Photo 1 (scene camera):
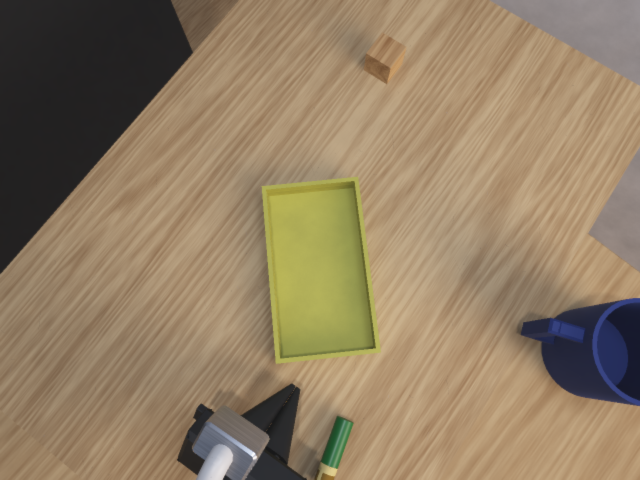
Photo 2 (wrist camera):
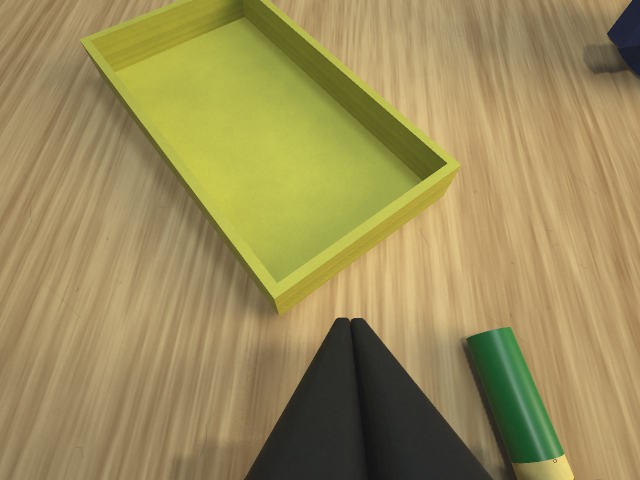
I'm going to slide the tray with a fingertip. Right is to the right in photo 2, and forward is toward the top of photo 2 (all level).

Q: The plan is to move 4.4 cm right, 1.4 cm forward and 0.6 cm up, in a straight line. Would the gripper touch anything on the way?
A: No

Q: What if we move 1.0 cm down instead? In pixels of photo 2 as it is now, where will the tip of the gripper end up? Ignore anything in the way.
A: [346, 337]

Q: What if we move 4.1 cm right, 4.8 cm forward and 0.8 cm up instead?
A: [453, 199]

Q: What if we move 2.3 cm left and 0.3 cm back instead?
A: [281, 339]
